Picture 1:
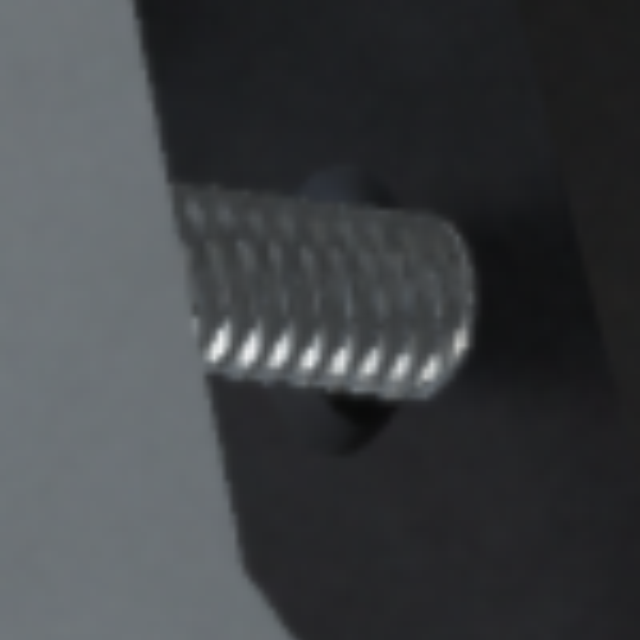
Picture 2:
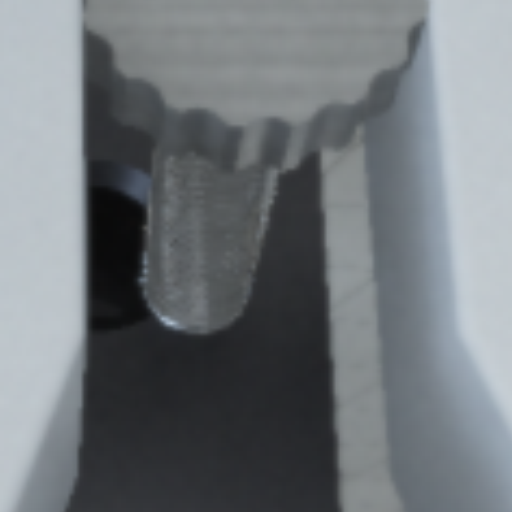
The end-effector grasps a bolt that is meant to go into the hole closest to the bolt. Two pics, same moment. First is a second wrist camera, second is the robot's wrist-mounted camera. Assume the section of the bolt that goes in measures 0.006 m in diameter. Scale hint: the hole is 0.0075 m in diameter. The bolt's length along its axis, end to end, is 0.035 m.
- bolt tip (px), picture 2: [196, 283]
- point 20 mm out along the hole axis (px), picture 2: [114, 103]
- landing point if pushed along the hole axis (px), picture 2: [195, 284]
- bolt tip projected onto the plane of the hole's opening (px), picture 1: [437, 307]
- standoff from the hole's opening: 0.3 mm
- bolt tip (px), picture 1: [429, 307]
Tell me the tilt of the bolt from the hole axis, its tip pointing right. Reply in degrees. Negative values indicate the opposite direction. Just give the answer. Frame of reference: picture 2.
1
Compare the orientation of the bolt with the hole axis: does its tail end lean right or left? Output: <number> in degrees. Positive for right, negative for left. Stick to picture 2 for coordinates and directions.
-1
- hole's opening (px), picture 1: [336, 310]
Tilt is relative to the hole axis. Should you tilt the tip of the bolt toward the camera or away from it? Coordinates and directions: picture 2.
away
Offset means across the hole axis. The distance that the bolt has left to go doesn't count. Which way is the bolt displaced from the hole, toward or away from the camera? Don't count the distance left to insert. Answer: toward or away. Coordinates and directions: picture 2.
toward
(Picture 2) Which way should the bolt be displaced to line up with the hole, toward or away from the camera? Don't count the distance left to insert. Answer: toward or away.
away
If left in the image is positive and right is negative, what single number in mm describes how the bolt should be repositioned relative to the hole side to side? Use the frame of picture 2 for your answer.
+5.6 mm
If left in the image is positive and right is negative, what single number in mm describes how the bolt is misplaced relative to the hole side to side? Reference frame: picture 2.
-5.6 mm
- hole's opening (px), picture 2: [97, 244]
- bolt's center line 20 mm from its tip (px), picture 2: [223, 124]
